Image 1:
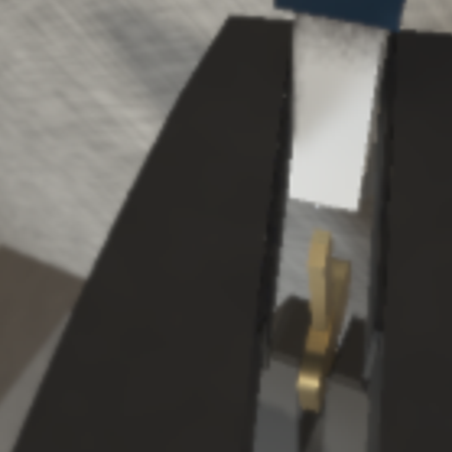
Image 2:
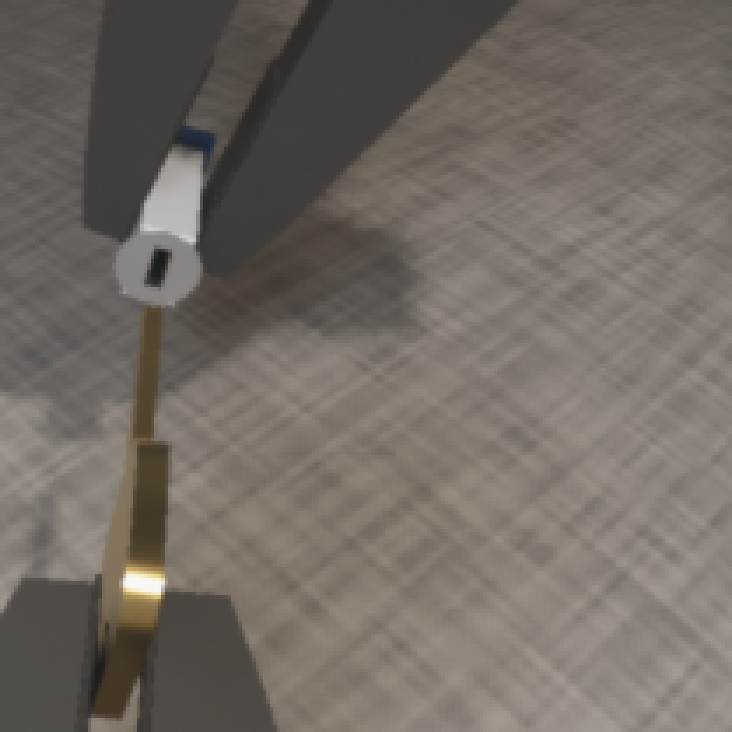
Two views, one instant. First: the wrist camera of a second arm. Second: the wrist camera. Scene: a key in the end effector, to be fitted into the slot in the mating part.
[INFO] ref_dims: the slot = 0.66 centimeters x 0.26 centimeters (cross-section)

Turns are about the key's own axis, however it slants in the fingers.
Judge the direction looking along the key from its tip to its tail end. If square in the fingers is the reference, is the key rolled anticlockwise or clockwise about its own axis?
Anticlockwise
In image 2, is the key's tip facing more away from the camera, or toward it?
Away
